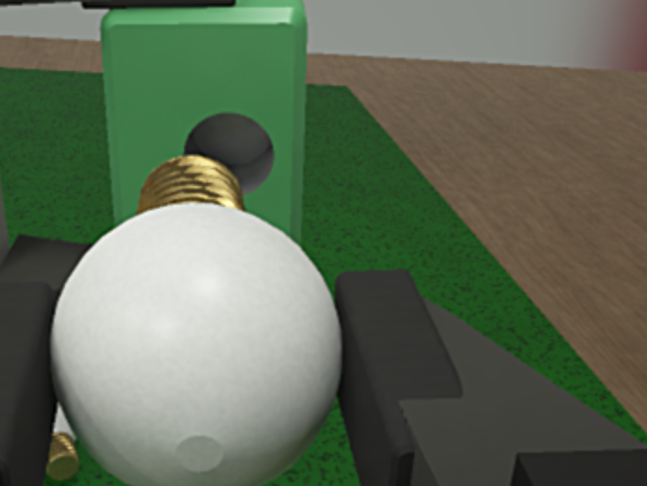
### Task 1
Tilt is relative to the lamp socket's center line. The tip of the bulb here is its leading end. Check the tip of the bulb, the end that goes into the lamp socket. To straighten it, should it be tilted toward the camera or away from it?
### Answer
Away from it
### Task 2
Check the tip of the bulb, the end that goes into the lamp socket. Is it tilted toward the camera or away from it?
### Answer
Toward the camera
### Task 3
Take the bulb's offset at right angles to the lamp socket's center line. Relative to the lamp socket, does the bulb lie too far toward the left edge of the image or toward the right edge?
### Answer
It lies too far toward the left edge.
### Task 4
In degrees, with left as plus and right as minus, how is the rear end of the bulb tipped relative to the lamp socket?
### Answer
-7°
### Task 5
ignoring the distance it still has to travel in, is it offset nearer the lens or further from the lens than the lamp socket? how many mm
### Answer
nearer the lens, 2.8 mm
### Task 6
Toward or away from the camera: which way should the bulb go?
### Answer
Away from the camera
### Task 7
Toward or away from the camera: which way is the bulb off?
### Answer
Toward the camera
